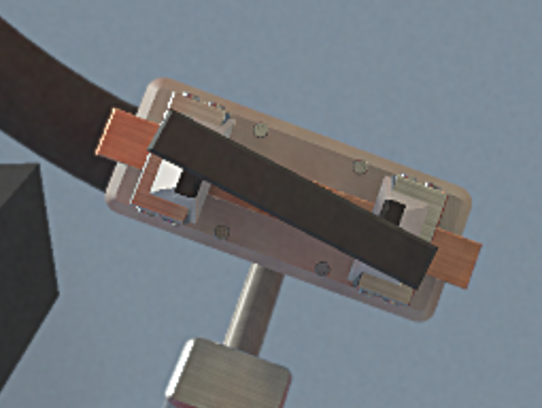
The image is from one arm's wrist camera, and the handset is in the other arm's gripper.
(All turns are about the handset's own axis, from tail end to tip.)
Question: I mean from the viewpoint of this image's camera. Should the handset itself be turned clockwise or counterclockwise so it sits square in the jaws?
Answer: Counterclockwise
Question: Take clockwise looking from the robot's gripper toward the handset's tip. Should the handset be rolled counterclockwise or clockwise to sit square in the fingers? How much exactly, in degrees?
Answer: Clockwise, 7°
